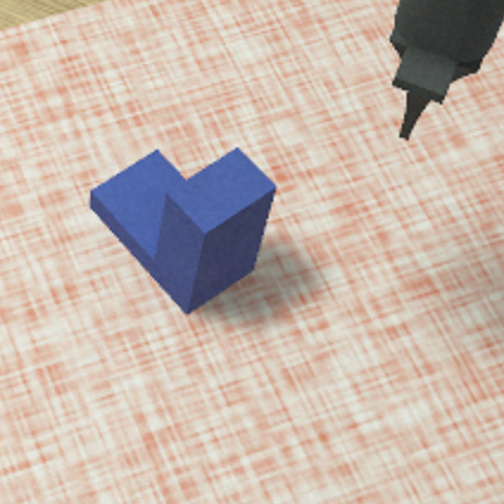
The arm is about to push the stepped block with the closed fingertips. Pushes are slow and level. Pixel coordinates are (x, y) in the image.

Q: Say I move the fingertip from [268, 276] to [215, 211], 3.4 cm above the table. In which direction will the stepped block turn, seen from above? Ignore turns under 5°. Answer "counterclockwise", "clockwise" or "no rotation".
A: counterclockwise

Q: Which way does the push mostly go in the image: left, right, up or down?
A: up
